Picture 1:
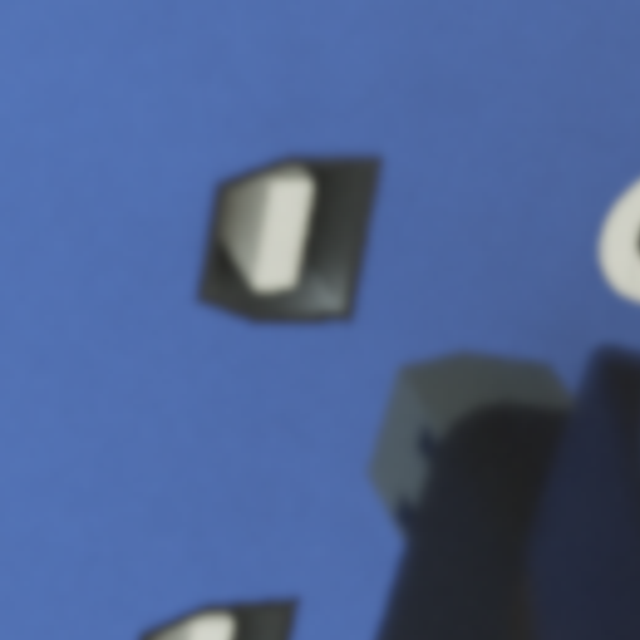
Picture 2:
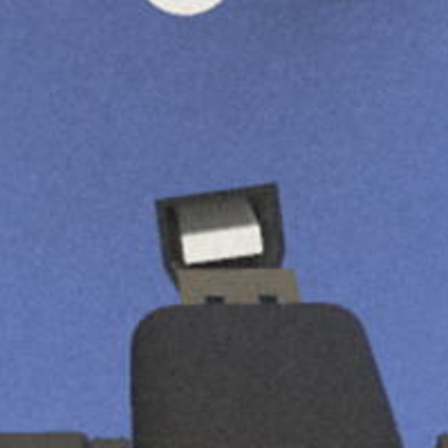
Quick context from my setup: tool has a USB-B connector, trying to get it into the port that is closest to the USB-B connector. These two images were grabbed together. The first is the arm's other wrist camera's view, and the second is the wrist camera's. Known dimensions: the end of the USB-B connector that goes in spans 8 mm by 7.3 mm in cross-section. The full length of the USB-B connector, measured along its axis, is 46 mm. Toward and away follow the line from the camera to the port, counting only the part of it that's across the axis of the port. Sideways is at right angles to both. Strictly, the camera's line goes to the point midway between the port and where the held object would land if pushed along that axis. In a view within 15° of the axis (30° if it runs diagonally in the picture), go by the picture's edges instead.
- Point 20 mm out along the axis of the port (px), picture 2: (249, 321)
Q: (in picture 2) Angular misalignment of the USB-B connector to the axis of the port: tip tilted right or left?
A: Right
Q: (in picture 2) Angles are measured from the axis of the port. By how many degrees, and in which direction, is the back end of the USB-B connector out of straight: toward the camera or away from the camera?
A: 5.6°, away from the camera
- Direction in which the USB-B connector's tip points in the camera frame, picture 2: [-0.01, -0.19, 0.98]
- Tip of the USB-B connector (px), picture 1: (452, 426)
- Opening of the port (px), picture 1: (287, 241)
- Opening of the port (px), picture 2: (223, 247)
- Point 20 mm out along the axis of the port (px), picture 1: (428, 434)
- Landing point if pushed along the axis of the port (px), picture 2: (211, 240)
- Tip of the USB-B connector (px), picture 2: (236, 317)
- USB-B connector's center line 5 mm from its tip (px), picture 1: (485, 479)
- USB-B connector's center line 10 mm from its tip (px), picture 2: (246, 381)
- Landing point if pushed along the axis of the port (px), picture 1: (302, 225)
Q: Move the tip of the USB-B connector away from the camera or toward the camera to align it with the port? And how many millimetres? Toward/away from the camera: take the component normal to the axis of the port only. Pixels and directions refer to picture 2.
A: Away, 0.9 mm
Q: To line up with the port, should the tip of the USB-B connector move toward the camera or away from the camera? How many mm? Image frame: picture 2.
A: Away, 0.9 mm
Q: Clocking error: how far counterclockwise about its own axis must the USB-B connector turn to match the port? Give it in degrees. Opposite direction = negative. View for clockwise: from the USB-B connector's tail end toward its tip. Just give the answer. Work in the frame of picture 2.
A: 6.9
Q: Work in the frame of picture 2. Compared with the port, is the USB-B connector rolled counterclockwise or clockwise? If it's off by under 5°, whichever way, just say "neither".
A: Clockwise
